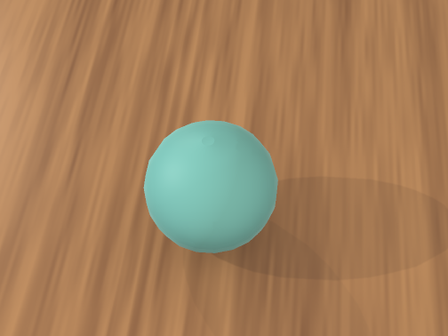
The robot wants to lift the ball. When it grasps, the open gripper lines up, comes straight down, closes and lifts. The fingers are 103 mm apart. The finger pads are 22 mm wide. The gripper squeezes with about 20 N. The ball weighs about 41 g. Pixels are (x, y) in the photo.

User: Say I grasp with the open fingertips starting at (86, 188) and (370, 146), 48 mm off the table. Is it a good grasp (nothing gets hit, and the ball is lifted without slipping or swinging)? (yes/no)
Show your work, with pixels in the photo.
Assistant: Way in: clear.
The fingers overlap it by 2 mm from their tips.
They meet a corner or a slope.
That's too steep for friction to hold.
Answer: no
